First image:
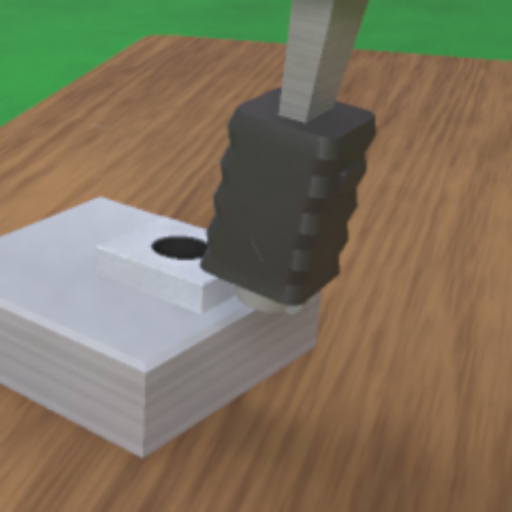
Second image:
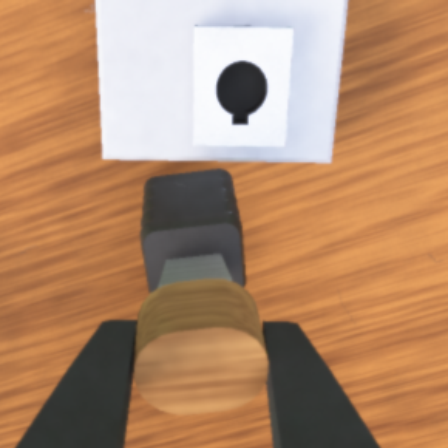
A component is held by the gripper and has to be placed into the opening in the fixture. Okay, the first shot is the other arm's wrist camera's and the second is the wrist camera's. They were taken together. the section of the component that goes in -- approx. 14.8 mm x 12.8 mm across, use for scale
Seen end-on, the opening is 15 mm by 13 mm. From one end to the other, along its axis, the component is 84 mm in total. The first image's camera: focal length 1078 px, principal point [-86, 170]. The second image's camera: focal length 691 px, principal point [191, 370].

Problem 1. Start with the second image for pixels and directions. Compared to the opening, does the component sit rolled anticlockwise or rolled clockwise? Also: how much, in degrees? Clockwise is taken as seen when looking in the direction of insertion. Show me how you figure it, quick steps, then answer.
Across its leading end, its midline runs from [172, 203] to [209, 198]
Matched to the opening, that would run from [171, 200] to [209, 201]
So it's rolled about 7° anticlockwise
Final answer: anticlockwise, 7 deg
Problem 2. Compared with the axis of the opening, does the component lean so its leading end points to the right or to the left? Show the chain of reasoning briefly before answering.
Leading end at [190, 200]
50 mm back along its center line: [195, 285]
If it were straight, that would be at [187, 259]
The difference has a component of 8.8 px to the right
At about 4.49 px/mm, that's 8.8 / 4.49 = 2.0 mm
Its back end leans asin(2.0 / 50) = 2° that way, so its leading end points to the left
Final answer: left
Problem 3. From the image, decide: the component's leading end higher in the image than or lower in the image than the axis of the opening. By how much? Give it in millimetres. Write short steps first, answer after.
Leading end at [190, 200], opening at [241, 89]
Gap along the axis ≈ 1.9 mm
Pushed straight in, it lands at [190, 199]
Its miss has a component of 110.1 px toward the bottom of the picture
Scale that way ≈ 3.75 px/mm
Offset = 110.1 / 3.75 = 29.4 mm
Final answer: lower, 29.4 mm
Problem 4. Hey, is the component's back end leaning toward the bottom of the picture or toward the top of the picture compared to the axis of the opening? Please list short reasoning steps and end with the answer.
Leading end at [190, 200]
50 mm back along its center line: [195, 285]
If it were straight, that would be at [187, 259]
The difference has a component of 26.9 px toward the bottom of the picture
At about 4.26 px/mm, that's 26.9 / 4.26 = 6.3 mm
Its back end leans asin(6.3 / 50) = 7° that way, so its leading end points toward the top of the picture
Final answer: down
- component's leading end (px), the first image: [262, 298]
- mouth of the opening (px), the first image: [181, 247]
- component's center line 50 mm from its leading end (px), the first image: [317, 64]
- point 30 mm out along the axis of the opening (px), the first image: [187, 123]
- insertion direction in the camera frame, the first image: [0.04, 0.94, 0.34]
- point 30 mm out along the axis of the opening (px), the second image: [248, 104]
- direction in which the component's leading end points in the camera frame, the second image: [-0.03, -0.58, 0.81]
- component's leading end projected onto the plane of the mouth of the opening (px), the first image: [262, 307]
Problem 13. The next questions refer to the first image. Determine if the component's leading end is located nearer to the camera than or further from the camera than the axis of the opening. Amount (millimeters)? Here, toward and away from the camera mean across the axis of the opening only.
nearer, 27.3 mm
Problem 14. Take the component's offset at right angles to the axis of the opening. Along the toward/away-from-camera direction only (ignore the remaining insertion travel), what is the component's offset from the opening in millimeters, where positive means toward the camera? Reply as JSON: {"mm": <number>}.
{"mm": 27.3}
